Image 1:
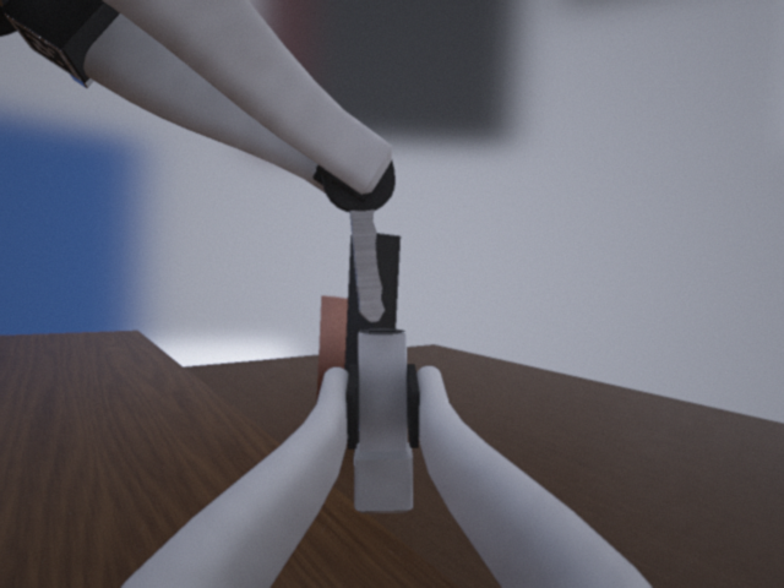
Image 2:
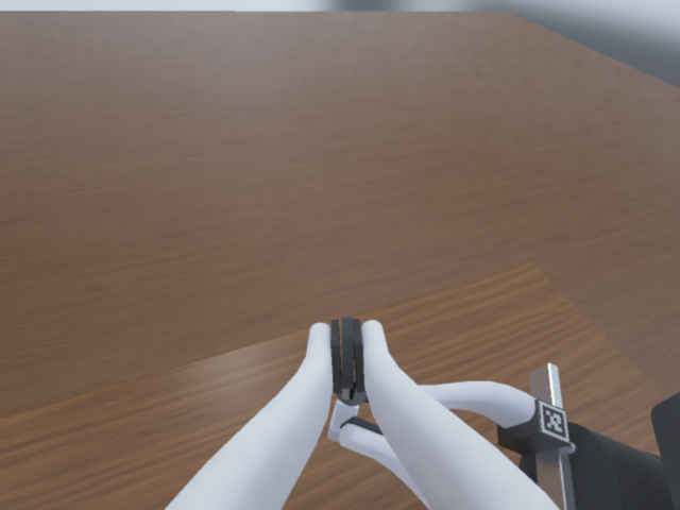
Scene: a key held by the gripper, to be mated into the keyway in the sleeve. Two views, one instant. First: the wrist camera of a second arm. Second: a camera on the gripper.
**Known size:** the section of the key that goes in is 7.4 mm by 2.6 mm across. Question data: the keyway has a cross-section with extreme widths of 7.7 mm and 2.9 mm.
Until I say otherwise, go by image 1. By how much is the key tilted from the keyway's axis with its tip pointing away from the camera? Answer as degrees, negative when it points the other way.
-3

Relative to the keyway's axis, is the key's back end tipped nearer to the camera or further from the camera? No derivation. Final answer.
further

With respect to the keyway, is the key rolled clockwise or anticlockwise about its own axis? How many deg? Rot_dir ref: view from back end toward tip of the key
anticlockwise, 15°

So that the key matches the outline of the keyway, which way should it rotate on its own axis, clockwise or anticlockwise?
clockwise

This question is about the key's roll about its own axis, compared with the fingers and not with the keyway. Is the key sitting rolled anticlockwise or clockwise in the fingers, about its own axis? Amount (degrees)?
clockwise, 2°

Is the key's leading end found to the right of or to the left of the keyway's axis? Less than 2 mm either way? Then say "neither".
left

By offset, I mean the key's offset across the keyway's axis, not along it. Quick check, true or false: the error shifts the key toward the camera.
False

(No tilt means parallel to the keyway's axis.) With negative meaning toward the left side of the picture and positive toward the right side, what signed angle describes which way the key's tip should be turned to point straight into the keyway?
-5°

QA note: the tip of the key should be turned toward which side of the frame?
Left

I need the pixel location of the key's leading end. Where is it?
(373, 321)

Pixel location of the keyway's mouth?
(382, 331)

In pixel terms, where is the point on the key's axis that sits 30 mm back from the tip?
(363, 220)

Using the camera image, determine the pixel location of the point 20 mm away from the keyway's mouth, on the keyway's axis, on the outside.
(381, 262)

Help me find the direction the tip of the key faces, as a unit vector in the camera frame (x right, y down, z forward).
[0.10, 0.99, -0.01]

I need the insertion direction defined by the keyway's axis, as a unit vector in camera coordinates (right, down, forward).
[0.01, 1.00, 0.04]

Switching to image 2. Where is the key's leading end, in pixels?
(345, 392)

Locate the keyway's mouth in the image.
(351, 390)

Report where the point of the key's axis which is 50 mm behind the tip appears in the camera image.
(347, 343)

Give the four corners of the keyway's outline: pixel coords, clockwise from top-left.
(350, 380), (357, 382), (352, 400), (346, 398)

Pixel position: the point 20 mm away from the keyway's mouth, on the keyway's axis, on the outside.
(356, 370)

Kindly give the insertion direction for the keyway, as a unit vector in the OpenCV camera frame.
[-0.08, 0.65, 0.76]

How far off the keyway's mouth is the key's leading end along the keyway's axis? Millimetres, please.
3 mm

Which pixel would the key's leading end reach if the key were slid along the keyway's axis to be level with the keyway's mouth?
(344, 394)

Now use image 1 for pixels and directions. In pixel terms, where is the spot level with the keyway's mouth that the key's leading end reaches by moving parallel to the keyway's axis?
(373, 330)
